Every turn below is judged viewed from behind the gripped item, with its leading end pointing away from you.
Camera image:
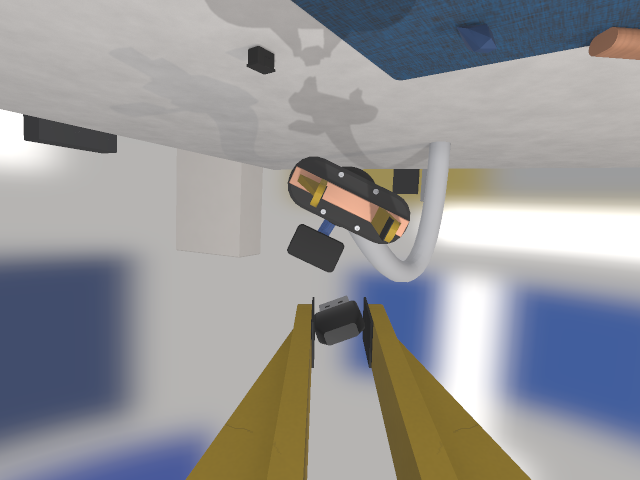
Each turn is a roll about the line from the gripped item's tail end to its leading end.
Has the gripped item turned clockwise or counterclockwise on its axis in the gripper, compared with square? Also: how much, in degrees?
Counterclockwise, 19.5°
